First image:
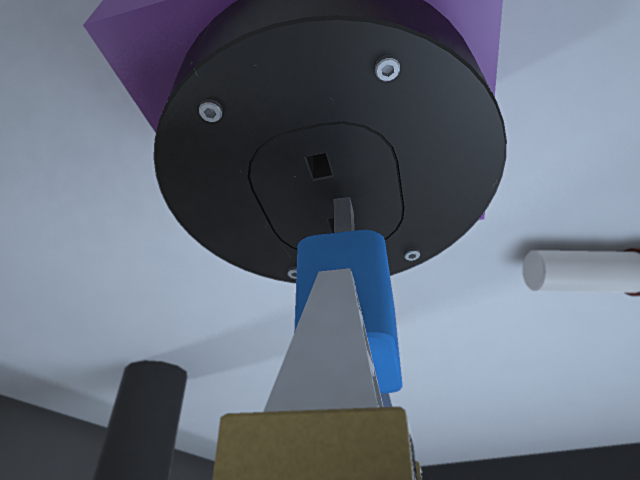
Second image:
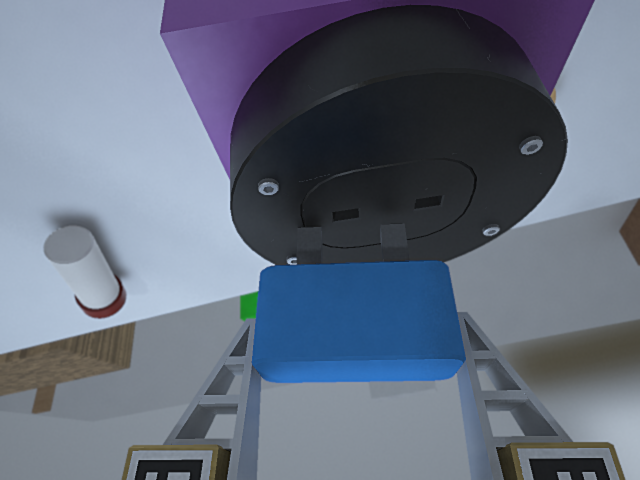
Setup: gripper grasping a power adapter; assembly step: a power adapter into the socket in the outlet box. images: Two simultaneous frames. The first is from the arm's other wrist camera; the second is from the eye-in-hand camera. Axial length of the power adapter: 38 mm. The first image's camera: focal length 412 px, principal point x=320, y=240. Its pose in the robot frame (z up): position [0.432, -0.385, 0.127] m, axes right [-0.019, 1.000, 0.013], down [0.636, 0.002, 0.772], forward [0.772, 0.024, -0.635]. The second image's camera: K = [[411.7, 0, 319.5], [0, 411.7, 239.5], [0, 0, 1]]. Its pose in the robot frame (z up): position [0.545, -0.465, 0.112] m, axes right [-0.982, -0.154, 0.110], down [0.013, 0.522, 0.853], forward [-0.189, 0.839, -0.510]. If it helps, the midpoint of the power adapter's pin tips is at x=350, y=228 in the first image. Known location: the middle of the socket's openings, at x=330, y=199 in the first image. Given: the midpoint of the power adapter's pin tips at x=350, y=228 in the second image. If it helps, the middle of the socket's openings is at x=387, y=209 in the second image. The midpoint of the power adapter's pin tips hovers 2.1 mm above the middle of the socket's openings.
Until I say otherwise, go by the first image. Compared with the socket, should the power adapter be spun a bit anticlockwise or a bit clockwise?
anticlockwise
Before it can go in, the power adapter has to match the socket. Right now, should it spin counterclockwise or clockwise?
counterclockwise
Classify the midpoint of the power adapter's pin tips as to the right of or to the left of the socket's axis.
right
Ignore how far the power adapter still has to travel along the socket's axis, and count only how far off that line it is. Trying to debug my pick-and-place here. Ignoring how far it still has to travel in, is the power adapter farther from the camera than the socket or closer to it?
Farther
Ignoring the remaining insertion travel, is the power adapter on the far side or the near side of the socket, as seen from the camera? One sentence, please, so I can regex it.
It is on the far side.
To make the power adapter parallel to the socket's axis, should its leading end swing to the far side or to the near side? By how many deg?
far side, 7 deg
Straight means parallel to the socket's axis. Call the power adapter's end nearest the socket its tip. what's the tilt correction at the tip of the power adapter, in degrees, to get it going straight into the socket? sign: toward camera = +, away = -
-7°
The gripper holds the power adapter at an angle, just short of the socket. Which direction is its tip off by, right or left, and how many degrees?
Right, 2 degrees
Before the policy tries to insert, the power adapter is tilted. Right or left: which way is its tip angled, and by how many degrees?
Right, 2 degrees
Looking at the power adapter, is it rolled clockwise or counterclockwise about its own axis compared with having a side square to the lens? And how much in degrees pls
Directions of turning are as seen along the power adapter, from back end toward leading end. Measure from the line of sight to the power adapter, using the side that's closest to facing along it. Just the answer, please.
counterclockwise, 7 deg
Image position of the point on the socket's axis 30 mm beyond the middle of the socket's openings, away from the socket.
x=334, y=300
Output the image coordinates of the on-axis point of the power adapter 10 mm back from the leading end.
x=351, y=260
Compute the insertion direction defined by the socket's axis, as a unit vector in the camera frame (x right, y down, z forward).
[-0.01, -0.77, 0.64]
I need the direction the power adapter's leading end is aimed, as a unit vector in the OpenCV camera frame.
[0.00, -0.84, 0.54]
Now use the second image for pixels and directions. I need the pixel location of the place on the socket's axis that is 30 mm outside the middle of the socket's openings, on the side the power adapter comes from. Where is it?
x=412, y=317
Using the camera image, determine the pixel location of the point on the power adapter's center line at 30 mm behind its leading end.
x=355, y=335
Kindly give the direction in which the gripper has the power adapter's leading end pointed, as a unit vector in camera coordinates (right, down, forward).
[0.00, -0.84, 0.54]
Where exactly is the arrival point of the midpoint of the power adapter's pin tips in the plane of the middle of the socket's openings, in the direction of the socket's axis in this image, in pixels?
x=349, y=221
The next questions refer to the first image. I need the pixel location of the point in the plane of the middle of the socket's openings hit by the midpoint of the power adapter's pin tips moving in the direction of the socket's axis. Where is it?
x=349, y=222
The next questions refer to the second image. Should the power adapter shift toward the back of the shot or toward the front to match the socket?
Toward the front
